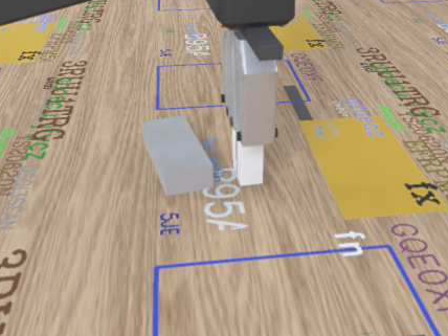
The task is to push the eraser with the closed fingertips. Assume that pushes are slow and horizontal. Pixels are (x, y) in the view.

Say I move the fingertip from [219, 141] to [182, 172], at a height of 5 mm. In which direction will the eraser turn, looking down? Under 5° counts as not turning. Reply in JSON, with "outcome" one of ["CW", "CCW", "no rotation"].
{"outcome": "CW"}
